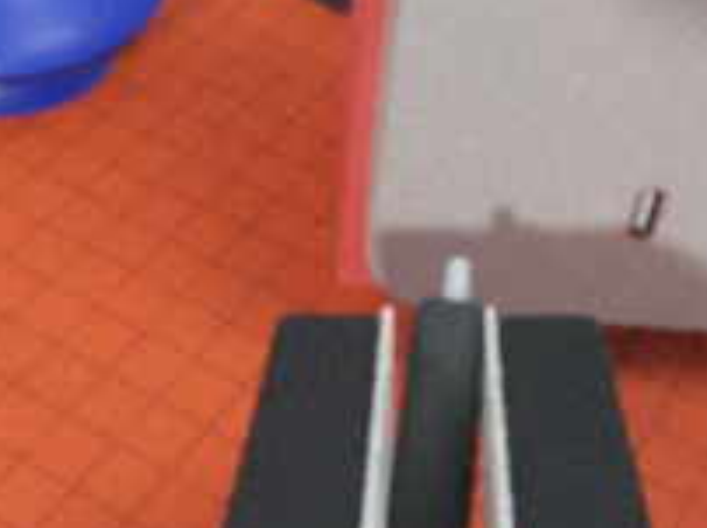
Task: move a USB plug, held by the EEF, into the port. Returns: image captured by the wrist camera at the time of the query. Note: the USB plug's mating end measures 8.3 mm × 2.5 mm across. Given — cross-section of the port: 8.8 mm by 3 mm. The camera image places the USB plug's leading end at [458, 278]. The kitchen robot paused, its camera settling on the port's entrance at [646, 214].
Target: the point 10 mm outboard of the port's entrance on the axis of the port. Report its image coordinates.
[657, 270]

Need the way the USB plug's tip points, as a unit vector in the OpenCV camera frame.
[0.11, -0.80, 0.59]

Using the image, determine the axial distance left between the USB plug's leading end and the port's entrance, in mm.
21.5 mm

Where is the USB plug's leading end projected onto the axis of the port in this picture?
[672, 341]

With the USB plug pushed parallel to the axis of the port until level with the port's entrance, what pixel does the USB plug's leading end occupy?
[451, 151]

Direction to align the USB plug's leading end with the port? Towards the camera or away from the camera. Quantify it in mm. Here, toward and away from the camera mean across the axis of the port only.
Away, 15.5 mm

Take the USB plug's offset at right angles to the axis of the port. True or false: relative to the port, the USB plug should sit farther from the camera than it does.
True

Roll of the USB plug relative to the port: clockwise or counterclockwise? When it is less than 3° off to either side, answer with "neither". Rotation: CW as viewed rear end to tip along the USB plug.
Counterclockwise

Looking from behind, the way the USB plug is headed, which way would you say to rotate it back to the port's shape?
Clockwise.

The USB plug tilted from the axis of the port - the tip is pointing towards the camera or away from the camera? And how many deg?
Towards, 8°

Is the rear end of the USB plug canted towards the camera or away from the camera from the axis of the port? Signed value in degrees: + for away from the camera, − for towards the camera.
8

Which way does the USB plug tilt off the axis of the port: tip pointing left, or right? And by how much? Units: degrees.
Right, 9°

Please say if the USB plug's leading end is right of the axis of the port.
No

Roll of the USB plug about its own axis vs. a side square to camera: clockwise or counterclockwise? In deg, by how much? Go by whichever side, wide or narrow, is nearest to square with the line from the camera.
Counterclockwise, 3°
